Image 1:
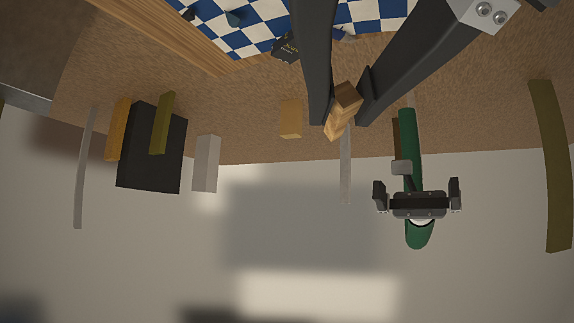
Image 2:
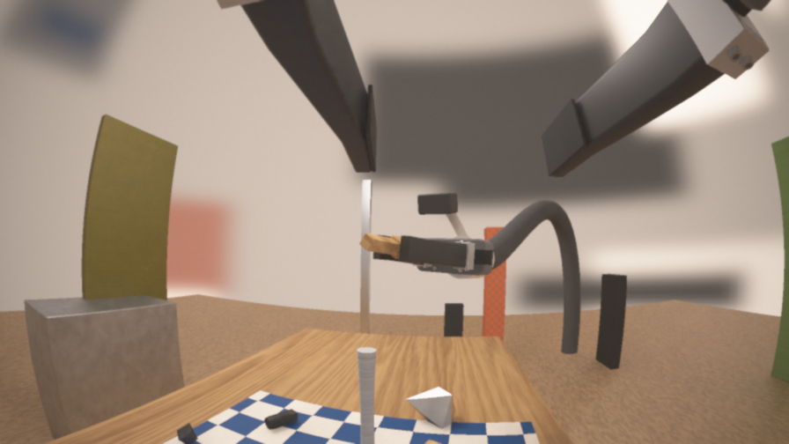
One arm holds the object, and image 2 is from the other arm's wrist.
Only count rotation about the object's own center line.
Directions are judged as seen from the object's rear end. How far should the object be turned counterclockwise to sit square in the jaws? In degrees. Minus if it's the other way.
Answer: -30.4
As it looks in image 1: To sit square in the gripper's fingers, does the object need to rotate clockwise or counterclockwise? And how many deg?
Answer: clockwise, 30.4°
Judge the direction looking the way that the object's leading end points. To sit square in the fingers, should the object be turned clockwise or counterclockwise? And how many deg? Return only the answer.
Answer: clockwise, 30.4°
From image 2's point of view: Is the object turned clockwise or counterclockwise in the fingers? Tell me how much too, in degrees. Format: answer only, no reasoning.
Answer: clockwise, 30.4°
